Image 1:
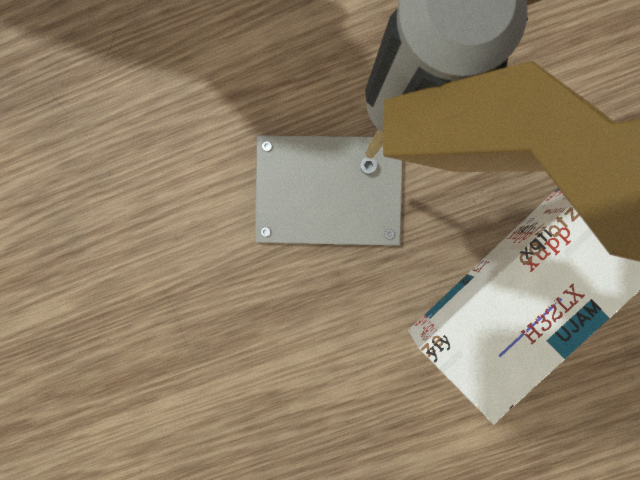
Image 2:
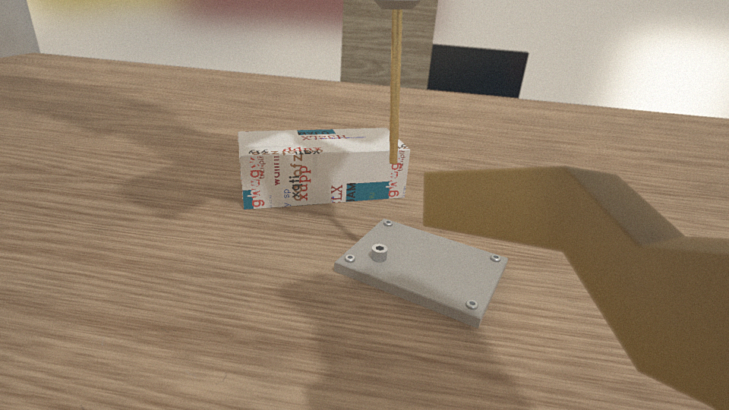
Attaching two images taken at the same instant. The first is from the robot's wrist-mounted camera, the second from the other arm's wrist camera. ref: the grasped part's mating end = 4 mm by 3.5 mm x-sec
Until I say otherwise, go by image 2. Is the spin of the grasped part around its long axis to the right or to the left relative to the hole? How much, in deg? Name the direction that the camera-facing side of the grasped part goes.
Can't tell exactly from this view: probably between 20° left and 8° right. A closer look or another angle would help.
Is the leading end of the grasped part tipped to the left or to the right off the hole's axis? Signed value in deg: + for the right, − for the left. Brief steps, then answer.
Leading end at (393, 163)
50 mm back along its center line: (396, 43)
If it were straight, that would be at (405, 44)
The difference has a component of 9.1 px to the left
At about 2.54 px/mm, that's 9.1 / 2.54 = 3.6 mm
Its tail end leans asin(3.6 / 50) = 4° that way, so its leading end points to the right
So: 4
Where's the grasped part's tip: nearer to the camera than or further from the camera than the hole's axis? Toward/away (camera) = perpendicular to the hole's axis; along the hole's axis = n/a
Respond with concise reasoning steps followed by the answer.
Leading end at (393, 163), hole at (379, 248)
Gap along the axis ≈ 44.6 mm
Pushed straight in, it lands at (384, 247)
Its miss has a component of 1.4 px further from the camera
Scale that way ≈ 1.1 px/mm
Offset = 1.4 / 1.1 = 1.3 mm
So: Further
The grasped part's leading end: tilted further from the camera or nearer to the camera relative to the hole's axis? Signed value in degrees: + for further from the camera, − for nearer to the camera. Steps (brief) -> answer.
If it were straight, the grasped part would be seen about 69° from end-on
It's seen about 69° from end-on
Its tail end leans 69 - 69 = 0°
So: 0
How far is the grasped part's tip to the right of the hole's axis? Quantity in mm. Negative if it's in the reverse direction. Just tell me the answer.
2.2
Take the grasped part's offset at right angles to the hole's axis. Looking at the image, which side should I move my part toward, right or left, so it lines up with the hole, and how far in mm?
Left, 2.2 mm
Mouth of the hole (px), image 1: (368, 165)
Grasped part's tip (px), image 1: (370, 153)
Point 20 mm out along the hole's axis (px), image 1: (370, 158)
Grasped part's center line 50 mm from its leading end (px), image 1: (393, 118)
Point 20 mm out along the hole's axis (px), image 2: (383, 212)
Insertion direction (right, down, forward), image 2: [-0.07, 0.89, 0.45]
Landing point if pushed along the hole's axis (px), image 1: (365, 169)
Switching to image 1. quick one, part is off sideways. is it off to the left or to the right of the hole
to the left
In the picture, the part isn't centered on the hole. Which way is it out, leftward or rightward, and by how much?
Leftward, 1.6 mm
